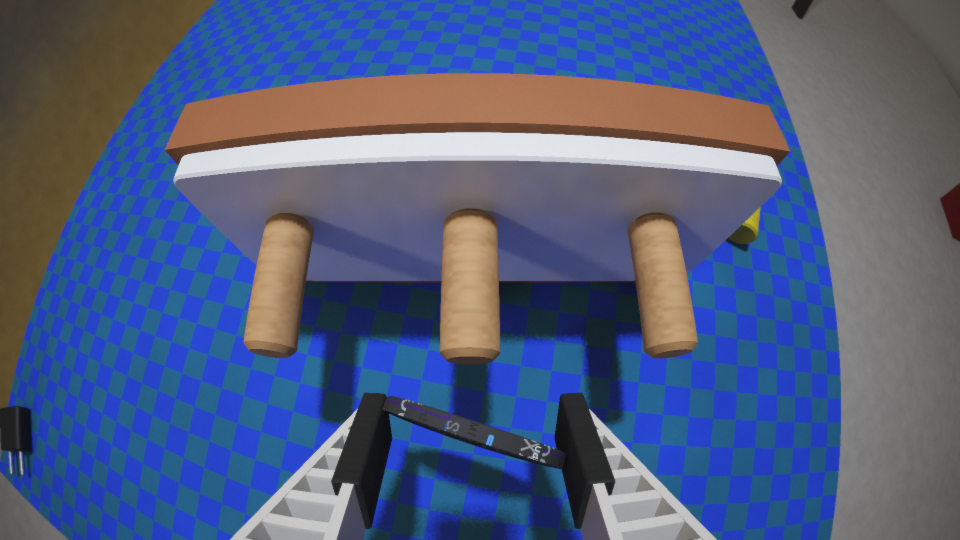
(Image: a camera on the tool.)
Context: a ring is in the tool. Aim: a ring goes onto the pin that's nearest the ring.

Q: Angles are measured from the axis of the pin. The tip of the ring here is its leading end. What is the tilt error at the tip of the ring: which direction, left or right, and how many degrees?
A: Right, 19°
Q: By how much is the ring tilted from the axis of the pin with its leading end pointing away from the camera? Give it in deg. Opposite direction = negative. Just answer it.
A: 2
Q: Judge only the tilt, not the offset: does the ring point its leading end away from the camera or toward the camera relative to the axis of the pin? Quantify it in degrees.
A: away, 2 degrees
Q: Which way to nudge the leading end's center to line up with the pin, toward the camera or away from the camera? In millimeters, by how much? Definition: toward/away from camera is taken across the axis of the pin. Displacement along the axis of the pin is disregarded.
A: toward, 1 mm
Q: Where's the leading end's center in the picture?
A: [475, 428]
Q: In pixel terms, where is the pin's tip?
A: [469, 360]
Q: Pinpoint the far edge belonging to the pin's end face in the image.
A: [470, 364]
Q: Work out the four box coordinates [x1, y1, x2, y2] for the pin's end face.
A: [446, 356, 493, 364]
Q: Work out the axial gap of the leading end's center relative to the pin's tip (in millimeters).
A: 19 mm
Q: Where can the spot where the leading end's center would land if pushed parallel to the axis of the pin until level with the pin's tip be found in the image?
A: [475, 361]
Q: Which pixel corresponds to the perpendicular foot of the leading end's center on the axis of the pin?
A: [469, 428]
